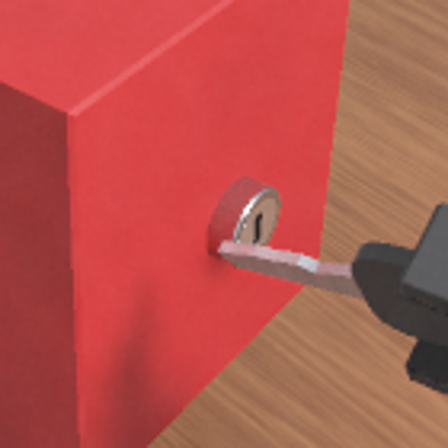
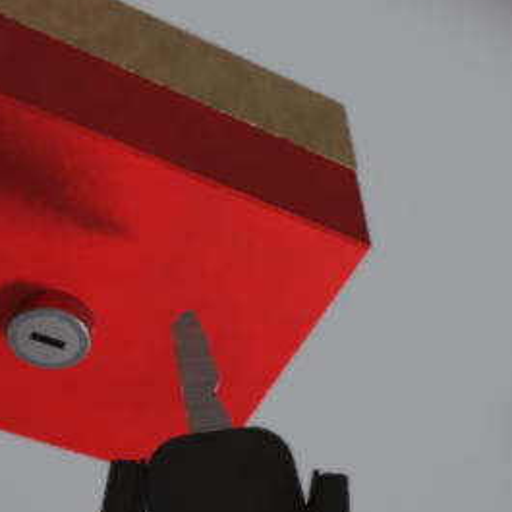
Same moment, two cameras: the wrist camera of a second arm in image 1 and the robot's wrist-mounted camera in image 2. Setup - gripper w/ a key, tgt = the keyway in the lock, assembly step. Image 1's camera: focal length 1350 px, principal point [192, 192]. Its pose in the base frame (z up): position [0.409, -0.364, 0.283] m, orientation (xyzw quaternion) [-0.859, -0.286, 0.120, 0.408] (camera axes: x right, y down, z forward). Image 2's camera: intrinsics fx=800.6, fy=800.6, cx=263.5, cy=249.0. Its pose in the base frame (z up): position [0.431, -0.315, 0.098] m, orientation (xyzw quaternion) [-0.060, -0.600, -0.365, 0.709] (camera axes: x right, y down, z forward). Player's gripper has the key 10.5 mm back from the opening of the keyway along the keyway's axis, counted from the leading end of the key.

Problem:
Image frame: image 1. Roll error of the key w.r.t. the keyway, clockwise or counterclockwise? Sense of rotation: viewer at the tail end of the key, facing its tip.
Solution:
counterclockwise
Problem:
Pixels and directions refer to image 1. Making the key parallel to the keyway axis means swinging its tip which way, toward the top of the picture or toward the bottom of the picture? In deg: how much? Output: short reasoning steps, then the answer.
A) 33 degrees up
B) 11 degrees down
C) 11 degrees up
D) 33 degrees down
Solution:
Tip at [223, 248]
30 mm back along its center line: [381, 287]
If it were straight, that would be at [378, 326]
The difference has a component of 36.8 px toward the top of the picture
At about 6.36 px/mm, that's 36.8 / 6.36 = 5.8 mm
Its tail end leans asin(5.8 / 30) = 11° that way, so its tip points toward the bottom of the picture
=> C
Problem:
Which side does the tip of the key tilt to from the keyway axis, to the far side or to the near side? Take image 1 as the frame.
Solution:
far side
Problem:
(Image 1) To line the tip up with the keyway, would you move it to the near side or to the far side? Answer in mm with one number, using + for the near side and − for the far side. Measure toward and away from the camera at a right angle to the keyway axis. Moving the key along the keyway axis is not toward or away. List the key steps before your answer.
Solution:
Image 1: tip at [223, 248], keyway at [257, 229]
Image 2: tip at [189, 314], keyway at [48, 340]
Let g be the gap along the axis, d the offset away from image 1's camera, and s the offset downward in image 1
s ≈ 5.9 mm
In image 1 it looks -3.7 mm out along the axis: 0.92 g + 0.39 d = -3.7
In image 2 it looks 23.3 mm across the axis (right is positive): -0.79 d - 0.62 s = 23.3
Solving: g = 10.4 mm, d = -34.1 mm
=> -34.1
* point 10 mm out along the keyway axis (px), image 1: [300, 250]
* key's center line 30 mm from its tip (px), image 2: [216, 451]
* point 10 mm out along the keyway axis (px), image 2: [37, 374]
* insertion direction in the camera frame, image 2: [-0.01, -0.59, 0.81]
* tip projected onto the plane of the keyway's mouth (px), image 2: [192, 279]
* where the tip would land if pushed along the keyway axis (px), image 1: [173, 223]
